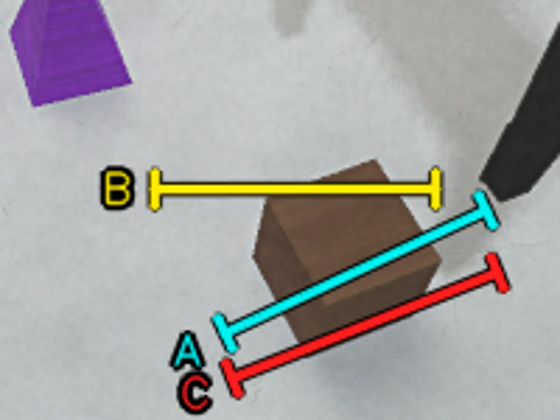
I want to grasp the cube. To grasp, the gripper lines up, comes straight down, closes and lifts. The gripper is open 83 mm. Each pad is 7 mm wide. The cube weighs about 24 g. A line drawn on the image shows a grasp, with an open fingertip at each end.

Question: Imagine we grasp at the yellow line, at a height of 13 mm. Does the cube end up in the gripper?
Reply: No.
